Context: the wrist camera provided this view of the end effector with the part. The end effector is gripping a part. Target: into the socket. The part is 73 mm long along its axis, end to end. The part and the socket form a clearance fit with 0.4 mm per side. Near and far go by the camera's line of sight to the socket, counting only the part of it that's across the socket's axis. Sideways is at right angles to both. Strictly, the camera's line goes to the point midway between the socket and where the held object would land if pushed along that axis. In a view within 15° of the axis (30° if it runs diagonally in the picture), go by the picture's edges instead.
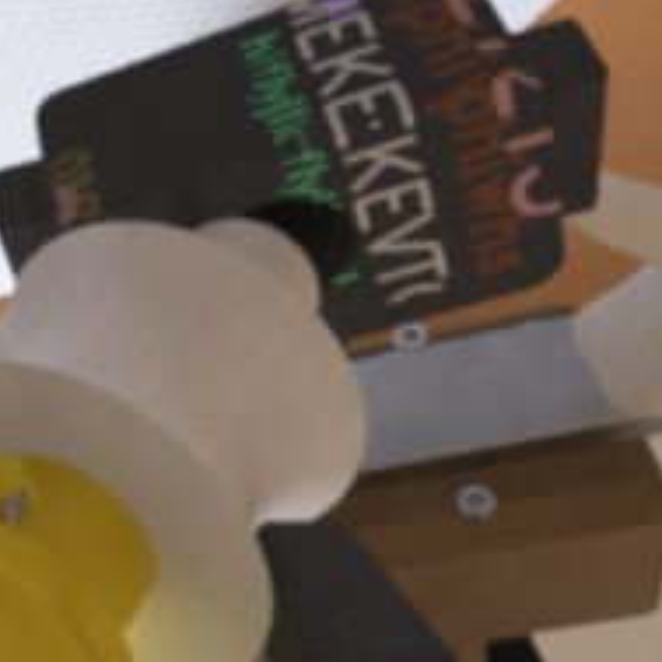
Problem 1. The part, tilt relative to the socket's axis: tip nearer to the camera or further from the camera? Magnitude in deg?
Further, 20°

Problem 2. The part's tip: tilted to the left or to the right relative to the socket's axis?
Right

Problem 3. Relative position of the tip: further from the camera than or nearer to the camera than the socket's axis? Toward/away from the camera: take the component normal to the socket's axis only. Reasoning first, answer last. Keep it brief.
Tip at (248,279), socket at (280,254)
Gap along the axis ≈ 4.4 mm
Pushed straight in, it lands at (239,250)
Its miss has a component of 14.7 px nearer to the camera
Scale that way ≈ 6.3 px/mm
Offset = 14.7 / 6.3 = 2.3 mm
=> Nearer

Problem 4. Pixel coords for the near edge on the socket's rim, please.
(265,204)

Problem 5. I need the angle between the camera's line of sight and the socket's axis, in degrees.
47°

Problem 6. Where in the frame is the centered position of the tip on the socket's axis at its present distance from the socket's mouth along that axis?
(289,282)
